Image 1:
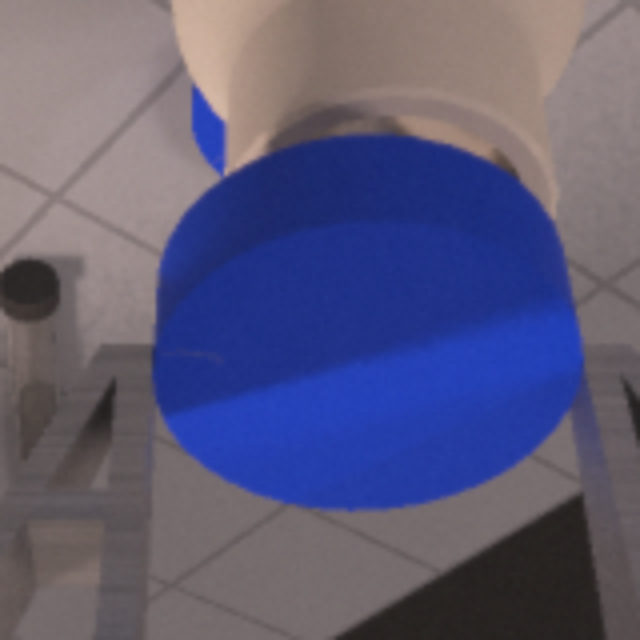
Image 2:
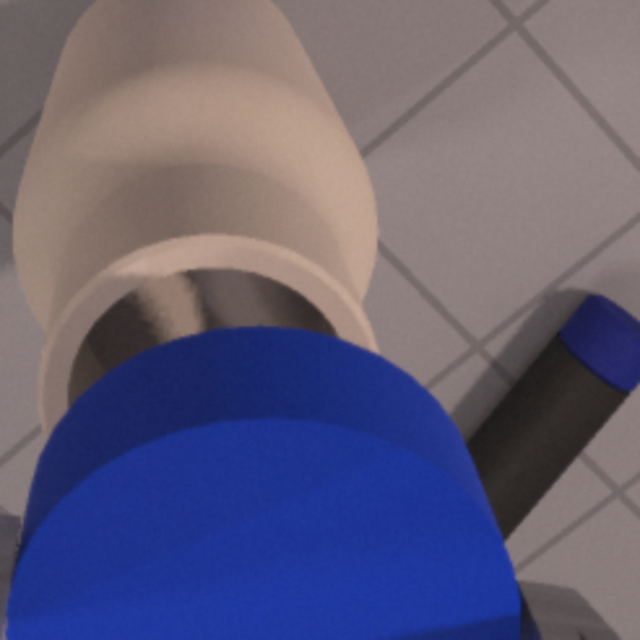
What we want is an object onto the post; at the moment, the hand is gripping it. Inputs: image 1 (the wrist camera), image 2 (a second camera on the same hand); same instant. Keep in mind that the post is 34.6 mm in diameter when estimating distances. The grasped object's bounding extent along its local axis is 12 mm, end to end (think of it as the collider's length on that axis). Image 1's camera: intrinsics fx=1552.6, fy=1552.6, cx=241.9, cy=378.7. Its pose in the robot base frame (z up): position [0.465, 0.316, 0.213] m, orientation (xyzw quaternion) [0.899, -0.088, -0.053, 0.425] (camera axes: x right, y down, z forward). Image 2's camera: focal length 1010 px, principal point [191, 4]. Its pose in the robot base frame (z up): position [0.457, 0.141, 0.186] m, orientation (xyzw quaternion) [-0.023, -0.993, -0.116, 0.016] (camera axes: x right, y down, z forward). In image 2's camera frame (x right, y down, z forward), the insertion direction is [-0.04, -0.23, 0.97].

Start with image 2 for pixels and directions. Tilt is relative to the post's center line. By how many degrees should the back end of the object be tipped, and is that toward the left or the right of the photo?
2°, toward the right.
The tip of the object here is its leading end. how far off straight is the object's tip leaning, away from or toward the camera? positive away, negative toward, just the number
-2°
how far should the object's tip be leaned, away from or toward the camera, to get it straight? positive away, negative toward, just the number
+2°
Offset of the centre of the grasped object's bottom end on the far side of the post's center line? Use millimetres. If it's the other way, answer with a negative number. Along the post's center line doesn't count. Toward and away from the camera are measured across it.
3.7
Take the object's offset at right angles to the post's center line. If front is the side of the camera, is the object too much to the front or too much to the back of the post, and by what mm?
Too much to the back, 3.7 mm.
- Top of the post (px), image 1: [389, 220]
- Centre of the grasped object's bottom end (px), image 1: [360, 291]
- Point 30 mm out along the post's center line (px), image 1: [401, 452]
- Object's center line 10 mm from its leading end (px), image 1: [365, 367]
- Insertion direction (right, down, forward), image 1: [0.02, -0.77, 0.63]
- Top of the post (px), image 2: [211, 397]
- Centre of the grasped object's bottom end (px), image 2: [253, 519]
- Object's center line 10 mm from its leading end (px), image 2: [261, 616]
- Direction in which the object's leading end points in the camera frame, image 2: [-0.01, -0.27, 0.96]
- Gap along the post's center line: 12.8 mm
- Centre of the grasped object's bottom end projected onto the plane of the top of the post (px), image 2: [240, 426]
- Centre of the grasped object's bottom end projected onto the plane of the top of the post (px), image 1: [356, 199]
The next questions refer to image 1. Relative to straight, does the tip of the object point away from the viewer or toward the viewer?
away
